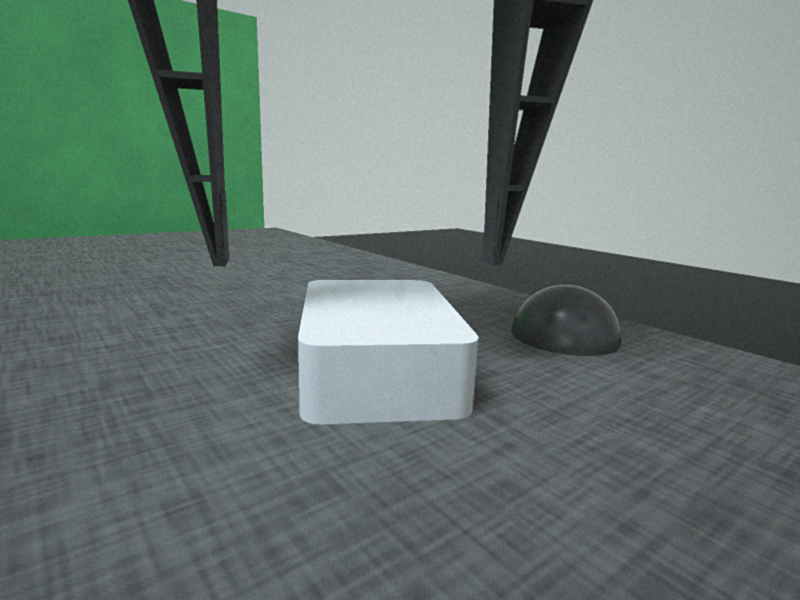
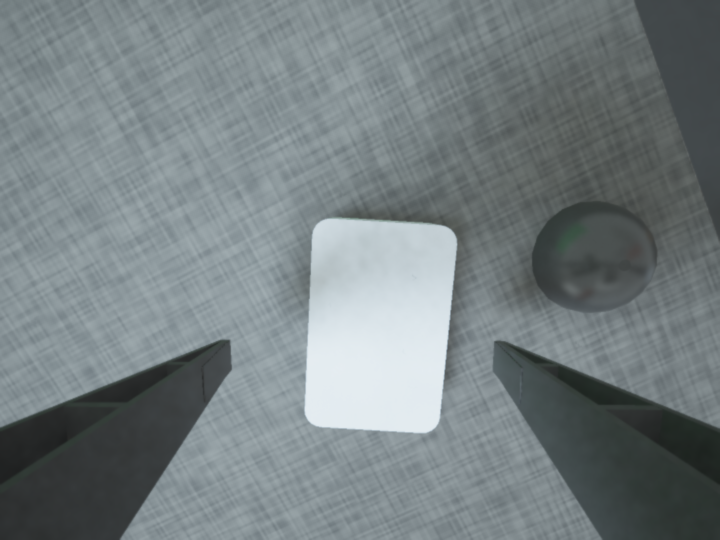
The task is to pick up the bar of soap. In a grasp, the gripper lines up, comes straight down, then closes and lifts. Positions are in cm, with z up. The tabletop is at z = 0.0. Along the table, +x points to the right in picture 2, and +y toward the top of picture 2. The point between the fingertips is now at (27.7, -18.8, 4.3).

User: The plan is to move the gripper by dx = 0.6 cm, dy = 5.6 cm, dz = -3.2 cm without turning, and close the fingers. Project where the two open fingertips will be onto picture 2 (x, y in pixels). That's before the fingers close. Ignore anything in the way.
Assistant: (263, 201) and (489, 202)

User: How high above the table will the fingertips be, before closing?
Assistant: 1.1 cm

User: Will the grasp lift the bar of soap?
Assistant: No.

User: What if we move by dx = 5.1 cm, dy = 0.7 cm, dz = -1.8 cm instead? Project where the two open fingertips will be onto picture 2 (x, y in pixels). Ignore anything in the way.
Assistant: (368, 322) and (604, 323)

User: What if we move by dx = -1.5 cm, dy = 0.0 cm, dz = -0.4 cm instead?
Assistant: (194, 350) and (448, 351)
